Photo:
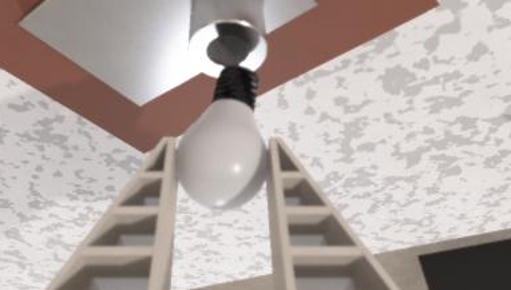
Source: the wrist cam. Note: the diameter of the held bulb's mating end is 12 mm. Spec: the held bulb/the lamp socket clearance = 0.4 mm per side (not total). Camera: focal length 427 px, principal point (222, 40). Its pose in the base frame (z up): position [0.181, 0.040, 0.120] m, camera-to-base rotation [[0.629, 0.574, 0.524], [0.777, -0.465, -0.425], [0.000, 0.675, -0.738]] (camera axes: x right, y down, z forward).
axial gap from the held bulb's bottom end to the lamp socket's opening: 6.1 mm
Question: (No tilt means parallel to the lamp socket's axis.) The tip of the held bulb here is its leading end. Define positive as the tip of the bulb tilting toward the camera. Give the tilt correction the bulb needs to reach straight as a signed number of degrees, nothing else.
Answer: -6
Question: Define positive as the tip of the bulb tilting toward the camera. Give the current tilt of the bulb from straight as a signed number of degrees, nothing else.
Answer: 6
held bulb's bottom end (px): (238, 76)
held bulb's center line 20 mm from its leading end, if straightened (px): (241, 135)
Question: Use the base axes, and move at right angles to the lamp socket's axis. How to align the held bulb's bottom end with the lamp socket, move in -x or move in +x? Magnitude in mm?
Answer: 5.2 mm -x
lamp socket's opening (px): (227, 51)
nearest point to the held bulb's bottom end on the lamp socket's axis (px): (227, 66)
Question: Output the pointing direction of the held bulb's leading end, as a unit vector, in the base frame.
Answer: [0.04, 0.21, -0.98]
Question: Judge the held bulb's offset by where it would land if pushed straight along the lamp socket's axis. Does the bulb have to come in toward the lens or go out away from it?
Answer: in
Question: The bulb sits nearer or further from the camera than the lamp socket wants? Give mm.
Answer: Further, 4.2 mm.
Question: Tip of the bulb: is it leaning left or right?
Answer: Right.
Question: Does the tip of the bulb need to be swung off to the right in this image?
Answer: No.
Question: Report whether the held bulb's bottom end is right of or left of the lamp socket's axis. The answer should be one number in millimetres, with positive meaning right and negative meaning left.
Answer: 3.1
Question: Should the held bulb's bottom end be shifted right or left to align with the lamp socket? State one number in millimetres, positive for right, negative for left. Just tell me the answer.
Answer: -3.1
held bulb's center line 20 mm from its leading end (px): (226, 138)
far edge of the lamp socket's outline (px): (228, 66)
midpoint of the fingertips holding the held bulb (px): (222, 154)
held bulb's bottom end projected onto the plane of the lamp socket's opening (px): (238, 61)
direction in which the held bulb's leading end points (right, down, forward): [0.19, -0.74, 0.65]
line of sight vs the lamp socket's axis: 44 degrees
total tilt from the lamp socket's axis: 12 degrees
